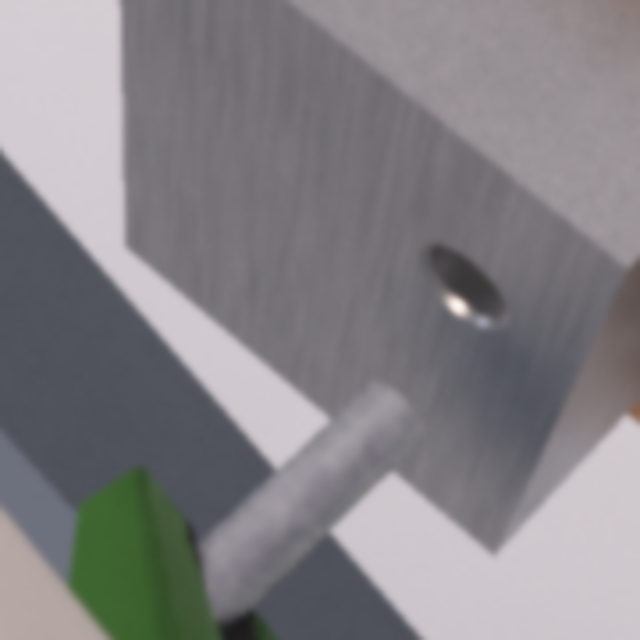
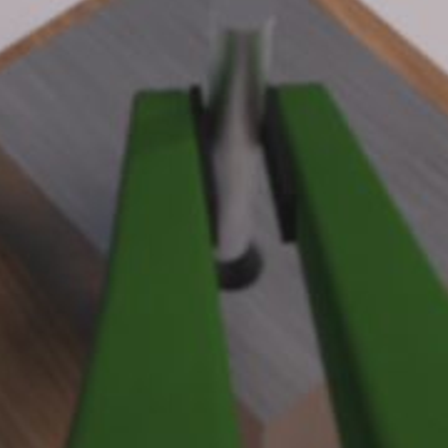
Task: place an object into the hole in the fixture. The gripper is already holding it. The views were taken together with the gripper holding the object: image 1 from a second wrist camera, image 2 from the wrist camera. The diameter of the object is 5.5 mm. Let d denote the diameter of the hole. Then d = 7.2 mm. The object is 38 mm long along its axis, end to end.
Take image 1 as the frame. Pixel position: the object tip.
(396, 411)
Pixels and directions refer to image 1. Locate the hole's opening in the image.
(463, 287)
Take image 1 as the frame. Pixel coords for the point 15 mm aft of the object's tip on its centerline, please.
(245, 555)
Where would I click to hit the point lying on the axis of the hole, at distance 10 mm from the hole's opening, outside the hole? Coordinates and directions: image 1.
(371, 382)
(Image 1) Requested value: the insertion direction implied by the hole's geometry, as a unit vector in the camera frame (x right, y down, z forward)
[0.69, -0.70, 0.18]
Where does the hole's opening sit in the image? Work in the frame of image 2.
(229, 261)
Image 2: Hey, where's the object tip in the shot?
(223, 239)
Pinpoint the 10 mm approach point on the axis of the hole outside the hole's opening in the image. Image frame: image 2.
(230, 214)
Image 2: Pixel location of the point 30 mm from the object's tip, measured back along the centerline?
(238, 64)
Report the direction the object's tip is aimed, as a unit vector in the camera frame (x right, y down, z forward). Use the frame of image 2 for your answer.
[-0.01, 0.58, 0.82]
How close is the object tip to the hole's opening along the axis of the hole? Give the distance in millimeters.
11.5 mm
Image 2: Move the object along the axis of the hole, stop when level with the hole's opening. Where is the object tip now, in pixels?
(222, 292)
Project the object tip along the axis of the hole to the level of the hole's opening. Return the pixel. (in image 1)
(503, 299)
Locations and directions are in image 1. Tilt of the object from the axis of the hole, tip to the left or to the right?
Right
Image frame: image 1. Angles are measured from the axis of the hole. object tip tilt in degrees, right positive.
2.4
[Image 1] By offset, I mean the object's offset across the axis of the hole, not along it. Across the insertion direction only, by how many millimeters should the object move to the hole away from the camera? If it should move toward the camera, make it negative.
+3.2 mm
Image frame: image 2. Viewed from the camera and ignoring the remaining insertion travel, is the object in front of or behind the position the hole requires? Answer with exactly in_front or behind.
in_front
